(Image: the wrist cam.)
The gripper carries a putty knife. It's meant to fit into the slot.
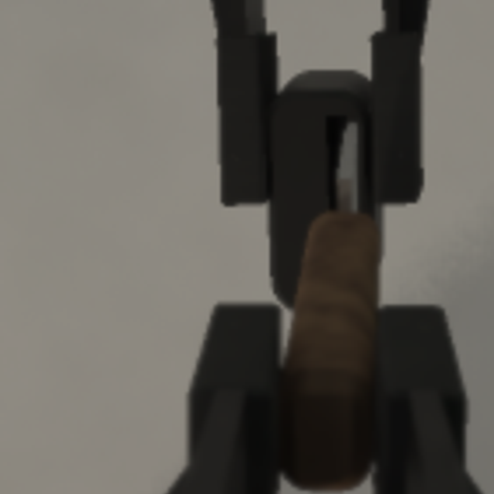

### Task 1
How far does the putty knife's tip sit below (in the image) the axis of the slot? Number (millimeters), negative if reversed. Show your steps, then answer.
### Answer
Tip at [352, 186], slot at [338, 184]
Gap along the axis ≈ 6.8 mm
Pushed straight in, it lands at [356, 177]
Its miss has a component of 7.7 px toward the top of the picture
Scale that way ≈ 5.79 px/mm
Offset = 7.7 / 5.79 = 1.3 mm
So: -1.3
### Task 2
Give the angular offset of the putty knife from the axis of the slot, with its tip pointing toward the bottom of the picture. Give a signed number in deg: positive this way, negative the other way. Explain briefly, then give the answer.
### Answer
Tip at [352, 186]
50 mm back along its center line: [340, 294]
If it were straight, that would be at [321, 275]
The difference has a component of 18.7 px toward the bottom of the picture
At about 7.36 px/mm, that's 18.7 / 7.36 = 2.5 mm
Its tail end leans asin(2.5 / 50) = 3° that way, so its tip points toward the top of the picture
So: -3
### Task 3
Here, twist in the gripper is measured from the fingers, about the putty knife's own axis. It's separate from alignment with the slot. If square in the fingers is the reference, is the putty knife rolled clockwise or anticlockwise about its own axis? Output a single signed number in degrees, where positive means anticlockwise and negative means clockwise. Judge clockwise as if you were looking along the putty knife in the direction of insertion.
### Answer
1
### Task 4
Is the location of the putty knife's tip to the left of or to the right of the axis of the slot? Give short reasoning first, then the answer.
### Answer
Tip at [352, 186], slot at [338, 184]
Gap along the axis ≈ 6.8 mm
Pushed straight in, it lands at [356, 177]
Its miss has a component of 17.9 px to the right
Scale that way ≈ 5.92 px/mm
Offset = 17.9 / 5.92 = 3.0 mm
So: right
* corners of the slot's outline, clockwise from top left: [325, 115], [346, 115], [350, 252], [330, 252]
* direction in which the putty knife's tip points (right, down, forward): [0.01, -0.25, 0.97]
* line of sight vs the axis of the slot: 14 deg
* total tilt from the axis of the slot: 4 deg
